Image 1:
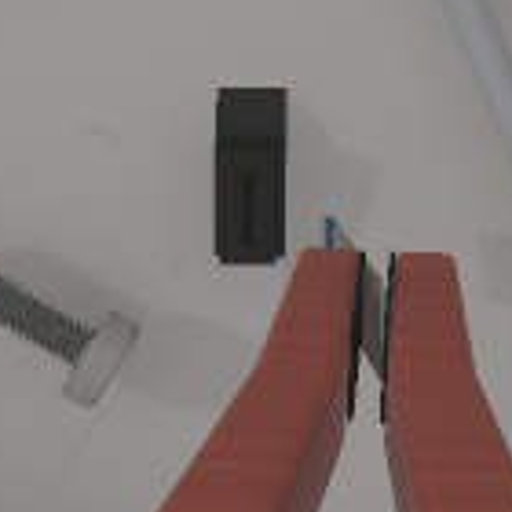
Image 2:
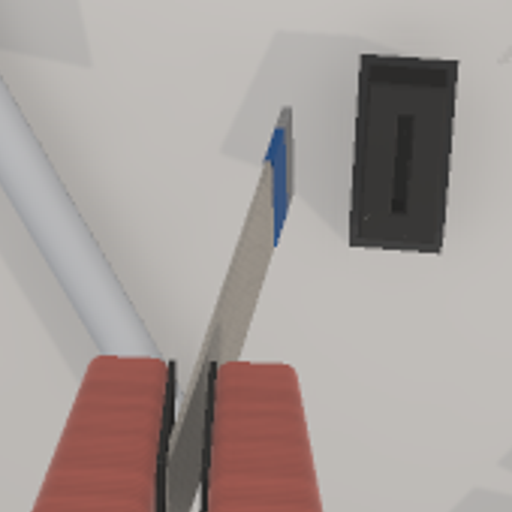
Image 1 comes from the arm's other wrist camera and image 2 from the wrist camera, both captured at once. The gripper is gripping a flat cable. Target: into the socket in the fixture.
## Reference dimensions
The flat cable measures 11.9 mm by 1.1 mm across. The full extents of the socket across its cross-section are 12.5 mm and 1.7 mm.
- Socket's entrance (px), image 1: (248, 209)
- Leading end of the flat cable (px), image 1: (327, 252)
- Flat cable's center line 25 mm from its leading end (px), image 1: (349, 283)
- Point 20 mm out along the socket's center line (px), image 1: (240, 263)
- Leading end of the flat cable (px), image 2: (288, 149)
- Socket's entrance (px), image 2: (401, 165)
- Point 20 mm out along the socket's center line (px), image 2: (397, 239)
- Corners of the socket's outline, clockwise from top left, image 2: (398, 116), (412, 117), (405, 214), (391, 213)
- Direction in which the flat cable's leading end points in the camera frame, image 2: [0.22, -0.54, 0.81]
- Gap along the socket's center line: 7.4 mm
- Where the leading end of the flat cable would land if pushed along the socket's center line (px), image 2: (293, 125)
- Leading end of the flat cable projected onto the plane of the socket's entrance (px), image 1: (327, 233)

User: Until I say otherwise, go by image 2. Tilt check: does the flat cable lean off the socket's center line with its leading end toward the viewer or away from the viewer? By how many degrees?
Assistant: 15.3° toward

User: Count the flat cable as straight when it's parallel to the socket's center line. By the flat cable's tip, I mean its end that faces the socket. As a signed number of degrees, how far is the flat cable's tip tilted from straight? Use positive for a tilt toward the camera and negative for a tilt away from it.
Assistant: +15.3°

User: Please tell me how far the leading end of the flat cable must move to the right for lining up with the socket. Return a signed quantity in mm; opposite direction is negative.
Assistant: 13.2

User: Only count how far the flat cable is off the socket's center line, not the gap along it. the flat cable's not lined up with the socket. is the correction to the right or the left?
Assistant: to the right

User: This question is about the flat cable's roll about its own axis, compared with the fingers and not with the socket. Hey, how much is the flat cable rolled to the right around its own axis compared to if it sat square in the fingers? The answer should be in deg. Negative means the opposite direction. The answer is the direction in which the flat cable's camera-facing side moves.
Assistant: -4.2

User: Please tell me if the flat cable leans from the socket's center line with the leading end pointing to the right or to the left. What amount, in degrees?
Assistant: 5.1° right

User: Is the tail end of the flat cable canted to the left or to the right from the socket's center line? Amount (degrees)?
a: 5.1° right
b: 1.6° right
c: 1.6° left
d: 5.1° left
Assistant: d

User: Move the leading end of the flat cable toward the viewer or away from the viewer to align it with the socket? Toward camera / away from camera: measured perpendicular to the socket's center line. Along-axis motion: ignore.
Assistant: Away

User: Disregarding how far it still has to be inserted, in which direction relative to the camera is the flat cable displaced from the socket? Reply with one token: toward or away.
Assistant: toward

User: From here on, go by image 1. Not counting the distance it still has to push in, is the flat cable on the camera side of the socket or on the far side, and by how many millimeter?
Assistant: On the far side, 3.6 mm.

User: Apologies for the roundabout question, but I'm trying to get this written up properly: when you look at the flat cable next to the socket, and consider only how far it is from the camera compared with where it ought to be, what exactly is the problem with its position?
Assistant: It's too far from the camera

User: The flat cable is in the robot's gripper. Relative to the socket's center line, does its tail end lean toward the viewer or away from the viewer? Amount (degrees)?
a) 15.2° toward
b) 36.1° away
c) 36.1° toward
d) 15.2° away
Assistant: a

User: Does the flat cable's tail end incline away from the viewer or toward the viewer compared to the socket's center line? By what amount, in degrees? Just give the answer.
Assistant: 15.2° toward
